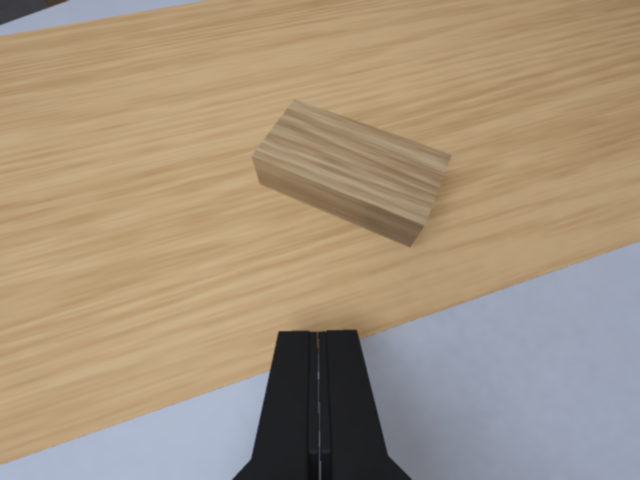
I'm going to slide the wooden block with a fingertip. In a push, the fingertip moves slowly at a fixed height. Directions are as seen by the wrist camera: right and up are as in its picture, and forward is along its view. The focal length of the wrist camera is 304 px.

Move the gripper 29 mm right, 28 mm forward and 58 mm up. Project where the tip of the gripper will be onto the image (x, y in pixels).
(389, 184)

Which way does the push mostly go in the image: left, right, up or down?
up

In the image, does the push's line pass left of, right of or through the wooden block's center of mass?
Right of it

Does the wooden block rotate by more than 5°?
Yes.
